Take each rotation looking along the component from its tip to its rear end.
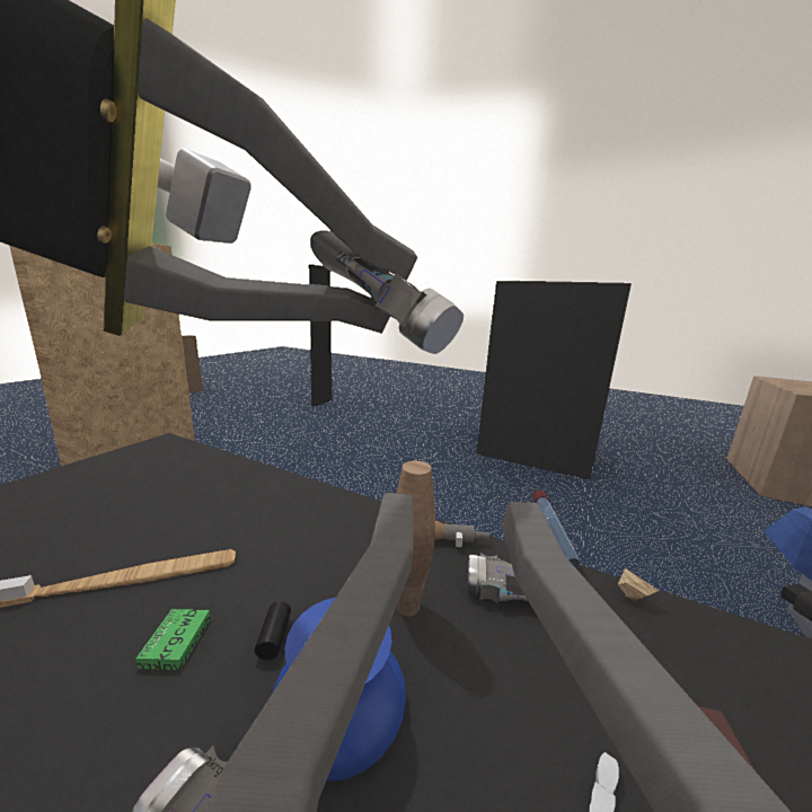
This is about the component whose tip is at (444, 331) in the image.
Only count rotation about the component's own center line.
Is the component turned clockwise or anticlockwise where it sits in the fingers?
Clockwise
